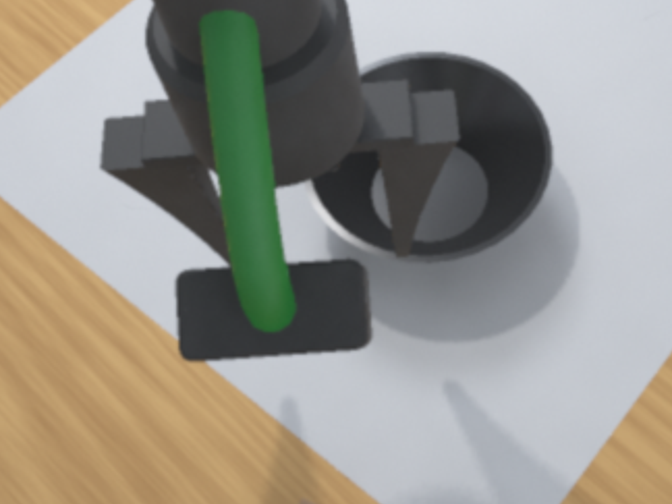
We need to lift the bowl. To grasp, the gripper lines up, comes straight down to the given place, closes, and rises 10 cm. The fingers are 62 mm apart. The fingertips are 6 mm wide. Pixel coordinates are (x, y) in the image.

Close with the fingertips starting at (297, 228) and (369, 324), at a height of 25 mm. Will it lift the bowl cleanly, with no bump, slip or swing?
No
